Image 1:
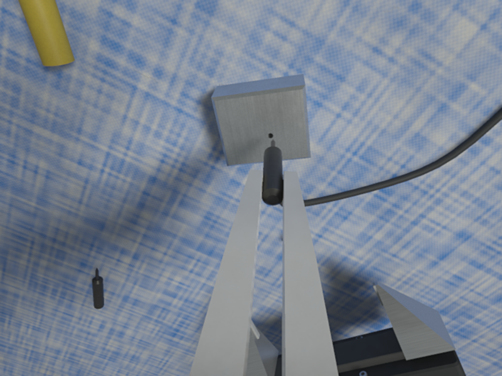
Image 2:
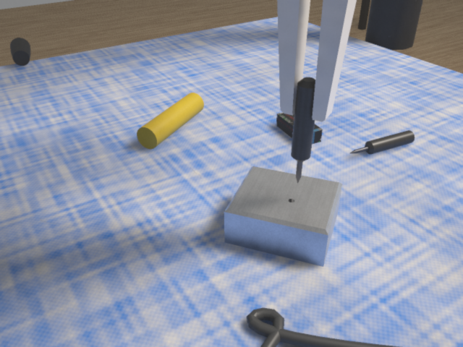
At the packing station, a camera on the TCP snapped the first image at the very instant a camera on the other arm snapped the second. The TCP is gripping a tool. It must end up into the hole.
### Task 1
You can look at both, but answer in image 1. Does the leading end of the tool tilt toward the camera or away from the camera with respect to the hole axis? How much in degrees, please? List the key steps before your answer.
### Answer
If it were straight, the tool would be seen about 26° from end-on
It's seen about 27° from end-on
Its rear end leans 27 - 26 = 1° away from the camera, so its leading end points toward the camera
=> Toward, 1°

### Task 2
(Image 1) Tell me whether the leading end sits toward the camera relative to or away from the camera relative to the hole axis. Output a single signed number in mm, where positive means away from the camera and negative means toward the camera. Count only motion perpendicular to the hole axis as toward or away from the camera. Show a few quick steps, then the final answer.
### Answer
Image 1: leading end at (273, 139), hole at (270, 135)
Image 2: leading end at (297, 183), hole at (291, 200)
Let g be the gap along the axis, d the offset away from image 1's camera, and s the offset to the right in image 1
s ≈ 1.5 mm
In image 1 it looks 1.8 mm out along the axis: 0.43 g + 0.9 d - 0.01 s = 1.8
In image 2 it looks 8.6 mm out along the axis: 0.8 g - 0.55 d - 0.22 s = 8.6
Solving: g = 9.4 mm, d = -2.5 mm
=> -2.5
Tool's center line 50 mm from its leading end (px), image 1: (272, 196)
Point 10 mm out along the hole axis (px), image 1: (269, 144)
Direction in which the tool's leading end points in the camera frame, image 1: [0.06, -0.58, 0.81]
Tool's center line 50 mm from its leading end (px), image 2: (308, 84)
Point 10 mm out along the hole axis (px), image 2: (292, 183)
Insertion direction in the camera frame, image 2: [0.01, 0.83, 0.55]
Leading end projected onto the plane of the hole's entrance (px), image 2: (296, 198)
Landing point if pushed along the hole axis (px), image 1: (273, 131)

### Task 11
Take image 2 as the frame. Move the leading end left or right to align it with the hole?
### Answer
Left

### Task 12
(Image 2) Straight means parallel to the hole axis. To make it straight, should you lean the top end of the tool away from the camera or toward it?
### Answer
away
